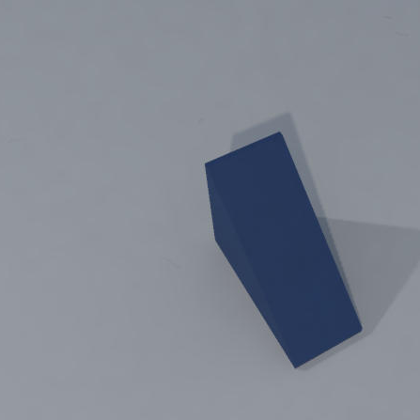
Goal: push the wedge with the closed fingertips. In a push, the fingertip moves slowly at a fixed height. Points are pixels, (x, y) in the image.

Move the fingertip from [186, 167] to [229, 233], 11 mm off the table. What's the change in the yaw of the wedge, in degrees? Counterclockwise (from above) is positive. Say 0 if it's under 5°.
9
